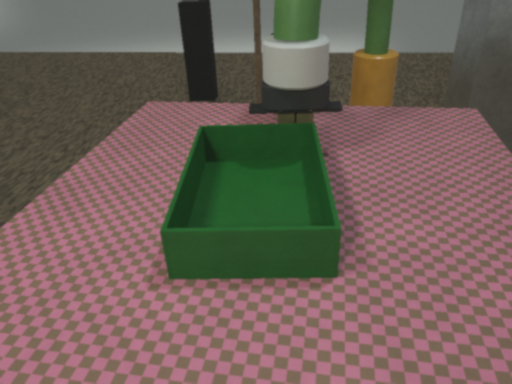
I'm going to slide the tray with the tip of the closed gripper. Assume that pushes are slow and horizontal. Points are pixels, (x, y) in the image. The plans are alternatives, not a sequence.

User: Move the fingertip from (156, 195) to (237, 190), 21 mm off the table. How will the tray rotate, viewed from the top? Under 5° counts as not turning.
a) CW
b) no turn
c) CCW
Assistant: b

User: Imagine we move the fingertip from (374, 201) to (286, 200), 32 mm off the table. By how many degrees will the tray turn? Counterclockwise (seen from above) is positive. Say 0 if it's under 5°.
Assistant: -13

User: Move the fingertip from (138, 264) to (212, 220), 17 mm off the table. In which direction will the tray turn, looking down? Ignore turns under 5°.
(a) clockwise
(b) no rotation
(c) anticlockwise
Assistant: c

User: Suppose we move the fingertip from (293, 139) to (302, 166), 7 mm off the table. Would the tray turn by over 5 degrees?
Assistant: Yes.

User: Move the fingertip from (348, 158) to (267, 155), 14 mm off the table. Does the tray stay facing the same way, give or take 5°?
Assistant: No

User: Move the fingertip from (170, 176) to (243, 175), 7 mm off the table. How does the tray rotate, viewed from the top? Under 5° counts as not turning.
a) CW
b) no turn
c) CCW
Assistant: a
